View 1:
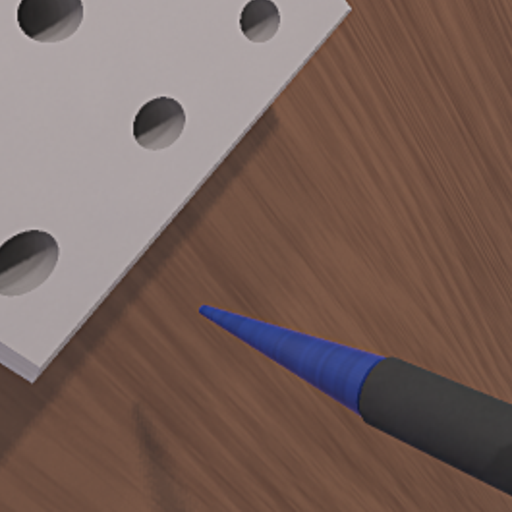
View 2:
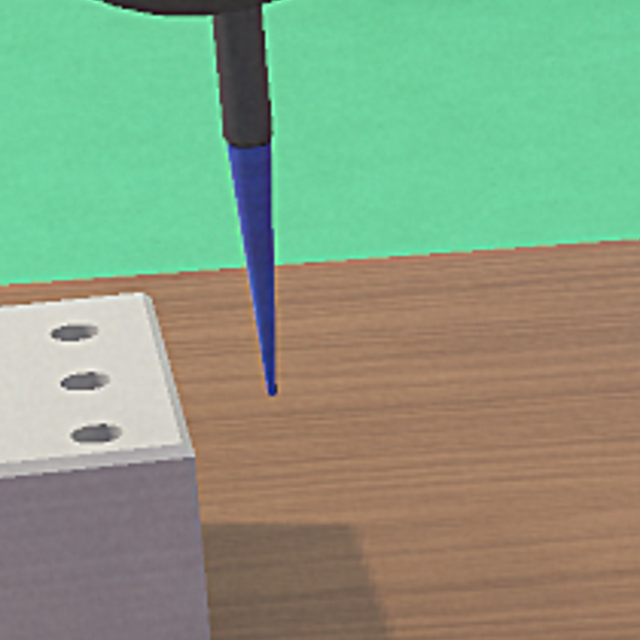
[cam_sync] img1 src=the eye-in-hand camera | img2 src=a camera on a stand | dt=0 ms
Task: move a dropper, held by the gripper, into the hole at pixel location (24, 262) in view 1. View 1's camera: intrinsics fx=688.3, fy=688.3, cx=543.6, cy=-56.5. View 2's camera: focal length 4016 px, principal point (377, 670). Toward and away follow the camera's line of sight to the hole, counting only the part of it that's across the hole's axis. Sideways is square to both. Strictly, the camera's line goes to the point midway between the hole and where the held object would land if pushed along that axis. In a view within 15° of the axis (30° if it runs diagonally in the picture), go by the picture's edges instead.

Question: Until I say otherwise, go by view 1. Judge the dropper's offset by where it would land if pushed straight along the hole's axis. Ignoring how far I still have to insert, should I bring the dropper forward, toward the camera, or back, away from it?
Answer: I should bring it forward.

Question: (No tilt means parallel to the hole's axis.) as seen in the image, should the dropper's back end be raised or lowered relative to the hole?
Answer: it should be raised.

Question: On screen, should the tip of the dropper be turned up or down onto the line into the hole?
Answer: down
